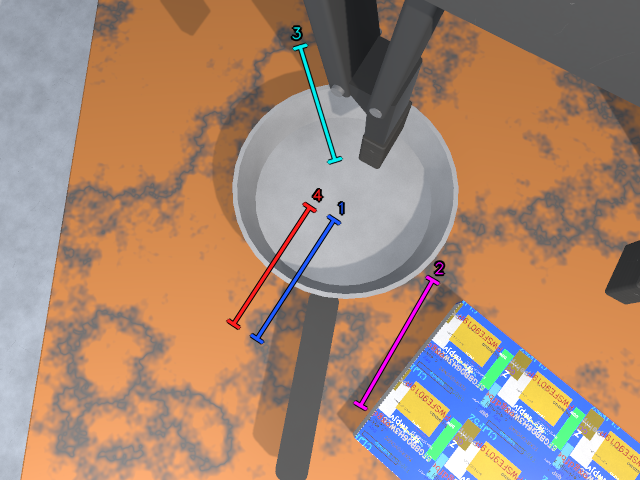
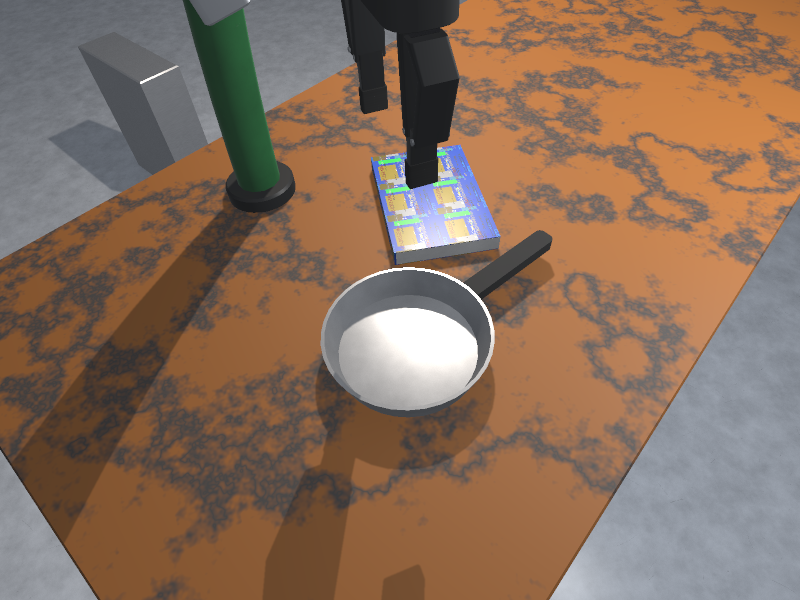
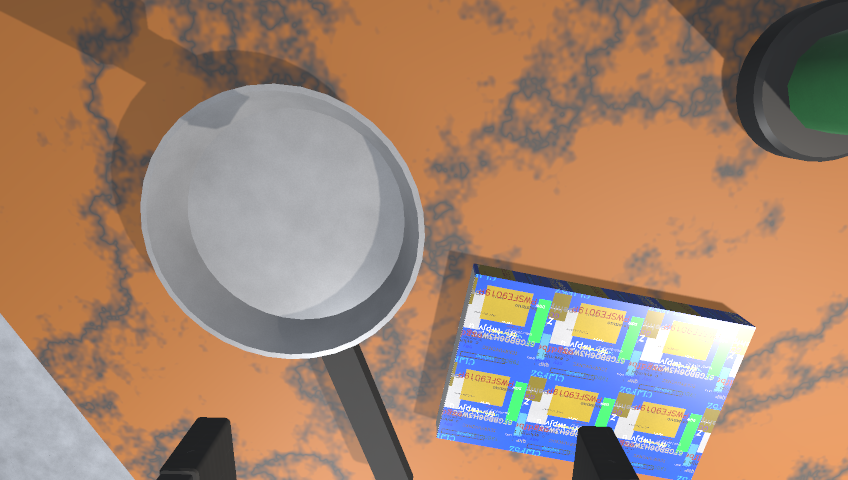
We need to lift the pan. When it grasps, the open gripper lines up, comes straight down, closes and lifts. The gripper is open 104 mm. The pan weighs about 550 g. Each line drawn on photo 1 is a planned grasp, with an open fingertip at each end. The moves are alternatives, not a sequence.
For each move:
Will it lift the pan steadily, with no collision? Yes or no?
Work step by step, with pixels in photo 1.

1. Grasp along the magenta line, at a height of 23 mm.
Open fingertips: (360, 405) and (432, 280)
Way in: a finger hits the pan at (429, 258).
Answer: No

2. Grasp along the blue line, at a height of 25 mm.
Open fingertips: (256, 338) and (333, 219)
Way in: clear.
The fingers overlap it by 9 mm from their tips.
Width at the pads: 8 mm
Once gripped, the pads press on it about 10° from head-on.
Weight: about 550 g
Center of mass: (341, 206), 72 mm horizontally from the middle of where it's gripped
That's more twist than the pads can resist.
Answer: No
